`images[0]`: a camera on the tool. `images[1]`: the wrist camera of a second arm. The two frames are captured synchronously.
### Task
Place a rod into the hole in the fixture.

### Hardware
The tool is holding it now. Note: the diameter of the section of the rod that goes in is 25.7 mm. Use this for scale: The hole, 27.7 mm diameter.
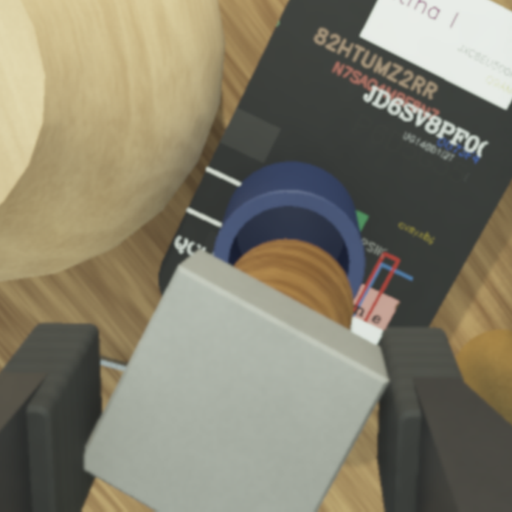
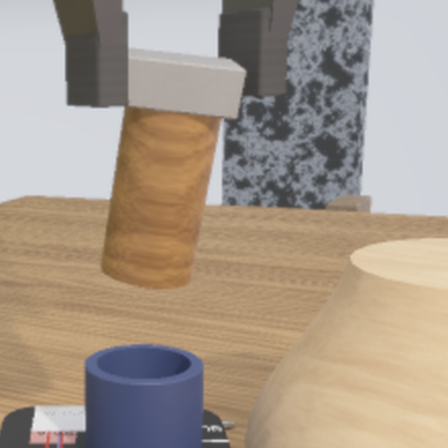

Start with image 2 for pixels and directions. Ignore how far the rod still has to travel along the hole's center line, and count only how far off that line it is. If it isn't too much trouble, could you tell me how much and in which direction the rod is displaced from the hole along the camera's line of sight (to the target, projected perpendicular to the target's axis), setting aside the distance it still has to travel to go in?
2 mm toward the camera
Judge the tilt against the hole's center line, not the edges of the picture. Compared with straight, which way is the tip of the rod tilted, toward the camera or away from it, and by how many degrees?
Away from the camera, 5°
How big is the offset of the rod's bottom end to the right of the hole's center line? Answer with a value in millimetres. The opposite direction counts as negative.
1
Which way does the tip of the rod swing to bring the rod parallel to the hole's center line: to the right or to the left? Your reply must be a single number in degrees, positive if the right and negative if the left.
9
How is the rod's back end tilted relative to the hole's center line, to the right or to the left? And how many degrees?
right, 9°
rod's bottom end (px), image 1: (287, 304)
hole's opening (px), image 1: (288, 264)
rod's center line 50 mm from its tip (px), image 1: (241, 397)
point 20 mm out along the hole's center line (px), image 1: (286, 298)
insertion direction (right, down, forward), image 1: [0.00, -0.20, 0.98]
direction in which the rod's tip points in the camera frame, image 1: [0.10, -0.05, 0.99]
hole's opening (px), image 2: (143, 362)
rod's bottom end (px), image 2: (145, 272)
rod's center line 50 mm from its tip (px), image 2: (175, 94)
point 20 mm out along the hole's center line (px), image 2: (143, 297)
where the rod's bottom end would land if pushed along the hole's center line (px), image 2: (145, 364)
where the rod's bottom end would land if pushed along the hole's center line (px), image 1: (290, 256)
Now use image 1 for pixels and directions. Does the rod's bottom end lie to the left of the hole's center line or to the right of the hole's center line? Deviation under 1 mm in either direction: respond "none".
none
